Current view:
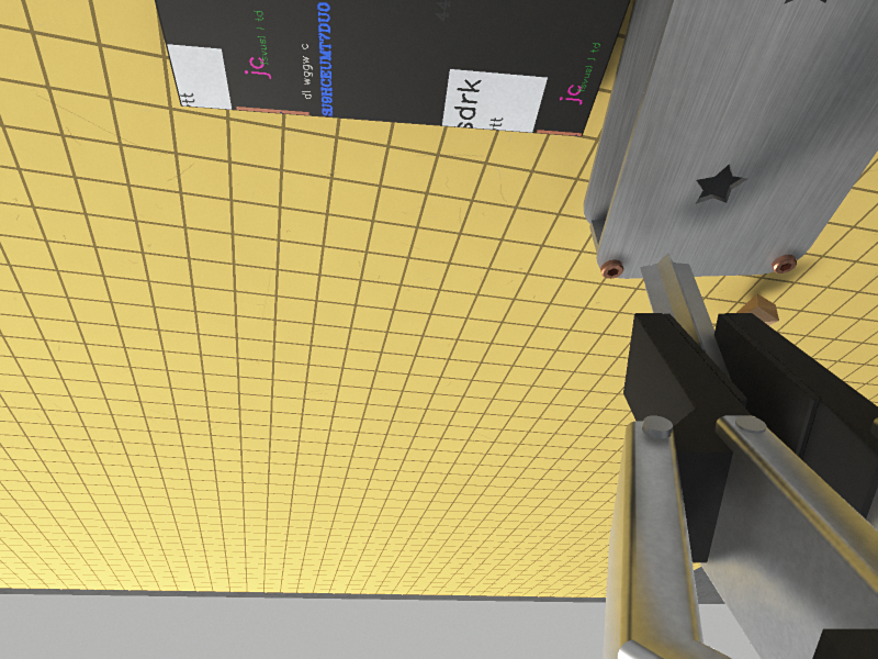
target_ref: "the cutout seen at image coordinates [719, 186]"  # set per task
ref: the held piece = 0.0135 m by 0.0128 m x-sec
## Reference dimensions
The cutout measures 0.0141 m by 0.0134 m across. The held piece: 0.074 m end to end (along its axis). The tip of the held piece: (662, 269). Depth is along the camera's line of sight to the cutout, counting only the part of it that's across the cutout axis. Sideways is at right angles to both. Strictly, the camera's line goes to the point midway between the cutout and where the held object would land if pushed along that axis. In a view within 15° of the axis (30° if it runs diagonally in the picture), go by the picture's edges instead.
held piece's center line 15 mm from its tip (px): (675, 308)
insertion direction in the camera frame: [-0.04, -0.80, 0.60]
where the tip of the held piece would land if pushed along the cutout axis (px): (653, 243)
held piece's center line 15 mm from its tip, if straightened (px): (677, 310)
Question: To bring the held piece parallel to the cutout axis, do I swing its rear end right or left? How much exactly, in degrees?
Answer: right, 0.2 degrees
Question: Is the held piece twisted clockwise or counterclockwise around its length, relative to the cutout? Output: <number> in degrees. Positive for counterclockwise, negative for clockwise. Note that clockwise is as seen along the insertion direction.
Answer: +5.7
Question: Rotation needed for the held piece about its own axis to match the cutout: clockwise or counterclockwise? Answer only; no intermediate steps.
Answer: clockwise
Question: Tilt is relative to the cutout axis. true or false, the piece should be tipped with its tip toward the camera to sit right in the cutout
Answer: true
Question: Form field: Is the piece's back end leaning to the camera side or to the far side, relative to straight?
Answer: The back end leans 4.2° to the camera side.
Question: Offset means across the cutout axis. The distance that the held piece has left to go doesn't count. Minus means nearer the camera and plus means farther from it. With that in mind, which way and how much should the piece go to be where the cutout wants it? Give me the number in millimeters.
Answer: -11.4 mm
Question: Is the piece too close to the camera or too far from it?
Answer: Too far
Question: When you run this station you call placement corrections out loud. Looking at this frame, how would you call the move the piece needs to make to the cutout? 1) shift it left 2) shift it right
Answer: 2
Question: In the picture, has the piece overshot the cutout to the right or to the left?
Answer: It has overshot to the left.
